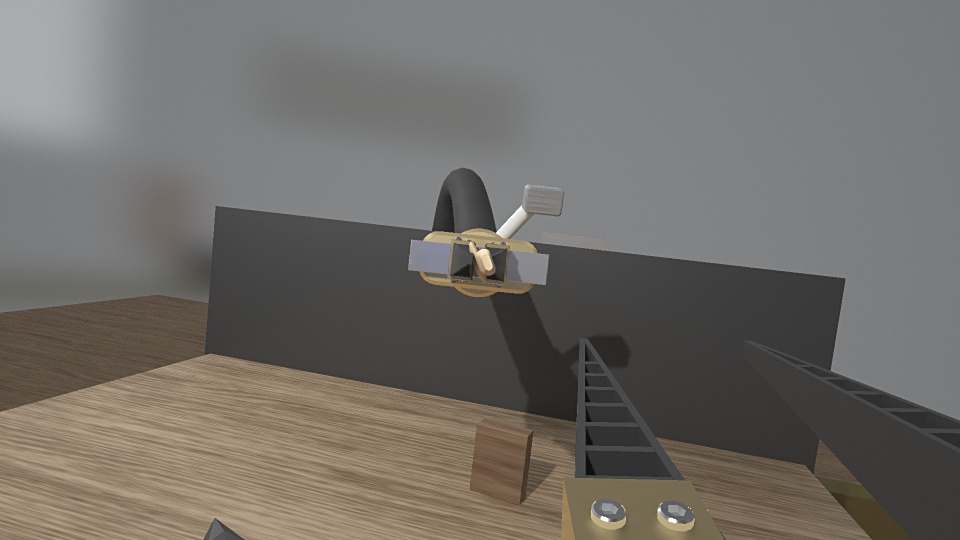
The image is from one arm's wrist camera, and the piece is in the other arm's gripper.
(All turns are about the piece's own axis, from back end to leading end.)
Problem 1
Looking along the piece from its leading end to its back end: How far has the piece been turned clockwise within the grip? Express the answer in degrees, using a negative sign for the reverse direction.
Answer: -26
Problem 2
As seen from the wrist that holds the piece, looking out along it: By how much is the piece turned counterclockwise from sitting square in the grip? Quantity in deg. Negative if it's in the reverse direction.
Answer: -26
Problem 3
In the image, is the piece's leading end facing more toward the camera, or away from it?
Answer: toward
